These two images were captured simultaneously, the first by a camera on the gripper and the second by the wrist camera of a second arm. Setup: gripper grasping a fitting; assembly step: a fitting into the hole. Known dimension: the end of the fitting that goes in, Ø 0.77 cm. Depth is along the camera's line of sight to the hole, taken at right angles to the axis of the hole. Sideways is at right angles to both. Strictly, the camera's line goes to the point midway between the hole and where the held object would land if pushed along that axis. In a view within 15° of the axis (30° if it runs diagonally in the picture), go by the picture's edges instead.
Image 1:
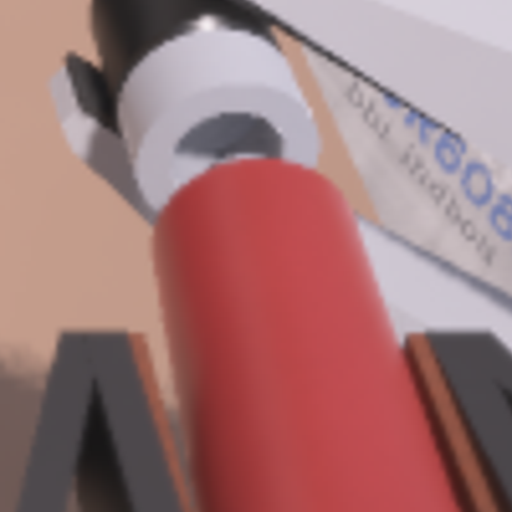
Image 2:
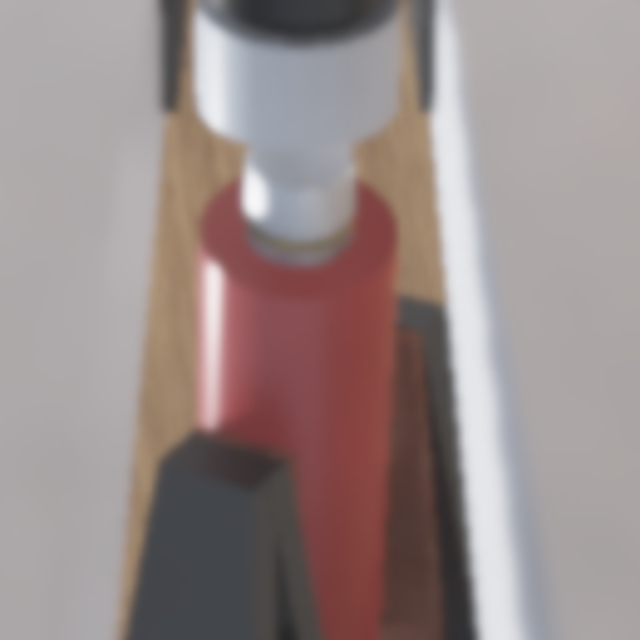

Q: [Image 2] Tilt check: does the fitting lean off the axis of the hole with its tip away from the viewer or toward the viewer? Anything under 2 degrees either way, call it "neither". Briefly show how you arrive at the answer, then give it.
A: Tip at (300, 156)
20 mm back along its center line: (295, 364)
If it were straight, that would be at (300, 391)
The difference has a component of 24.2 px away from the viewer
At about 8.27 px/mm, that's 24.2 / 8.27 = 2.9 mm
Its rear end leans asin(2.9 / 20) = 8° that way, so its tip points toward the viewer
So: toward
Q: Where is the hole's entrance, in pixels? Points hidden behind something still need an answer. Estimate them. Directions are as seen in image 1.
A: (227, 158)
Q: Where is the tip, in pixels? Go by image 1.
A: (240, 195)
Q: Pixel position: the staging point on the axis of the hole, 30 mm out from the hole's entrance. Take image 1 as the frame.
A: (331, 426)
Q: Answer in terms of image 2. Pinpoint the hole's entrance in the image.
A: (298, 98)
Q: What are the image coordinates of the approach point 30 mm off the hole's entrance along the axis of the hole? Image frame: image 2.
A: (299, 450)
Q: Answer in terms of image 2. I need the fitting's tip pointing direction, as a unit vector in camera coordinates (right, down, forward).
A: [0.01, -0.87, -0.50]
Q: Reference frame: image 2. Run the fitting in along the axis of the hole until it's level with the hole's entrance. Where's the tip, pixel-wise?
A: (300, 98)
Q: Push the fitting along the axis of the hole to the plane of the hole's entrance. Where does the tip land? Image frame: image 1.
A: (227, 159)
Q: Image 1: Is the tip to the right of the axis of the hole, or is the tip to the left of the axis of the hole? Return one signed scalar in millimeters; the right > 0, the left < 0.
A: -0.1
